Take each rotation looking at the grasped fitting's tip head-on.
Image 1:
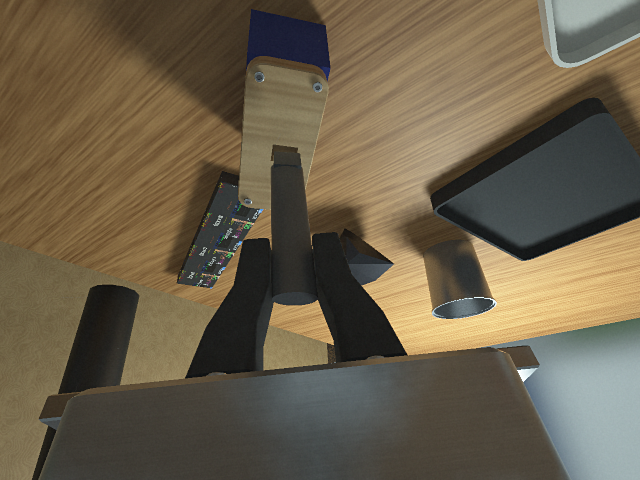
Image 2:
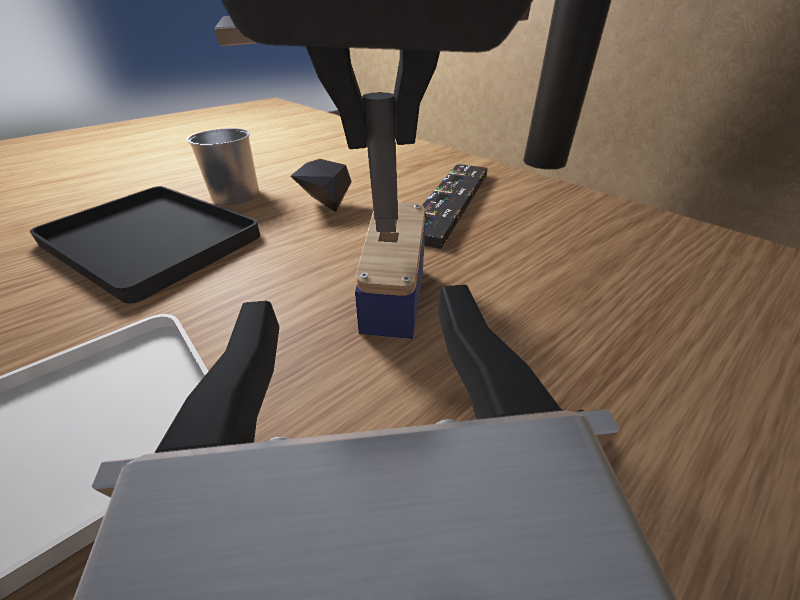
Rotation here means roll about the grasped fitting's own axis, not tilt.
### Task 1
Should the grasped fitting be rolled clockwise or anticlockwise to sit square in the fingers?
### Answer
Clockwise
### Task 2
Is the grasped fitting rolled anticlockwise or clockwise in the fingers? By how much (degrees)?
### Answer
9° anticlockwise
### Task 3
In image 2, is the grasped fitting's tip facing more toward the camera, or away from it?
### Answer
Away
